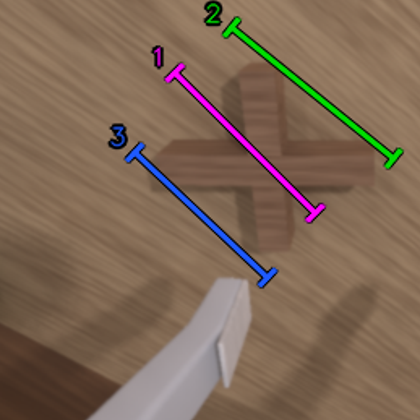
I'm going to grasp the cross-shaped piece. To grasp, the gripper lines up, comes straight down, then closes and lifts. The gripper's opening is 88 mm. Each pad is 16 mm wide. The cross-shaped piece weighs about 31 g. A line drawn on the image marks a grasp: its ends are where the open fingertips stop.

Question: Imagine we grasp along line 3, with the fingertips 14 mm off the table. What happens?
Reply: A finger catches its edge, and pushes it aside.
